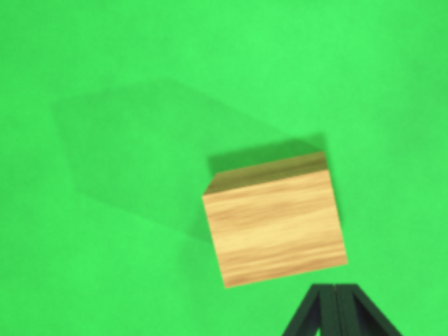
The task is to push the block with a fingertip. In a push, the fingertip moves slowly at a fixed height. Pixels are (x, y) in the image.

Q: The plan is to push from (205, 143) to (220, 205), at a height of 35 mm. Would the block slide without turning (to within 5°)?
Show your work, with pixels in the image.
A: In the image, it goes mostly down.
The center of mass is at (277, 215). Projected to the push's height, it's at (277, 220).
The push's line passes left of the center of mass.
Pushing down, left of the center of mass, turns it counterclockwise.
Answer: No
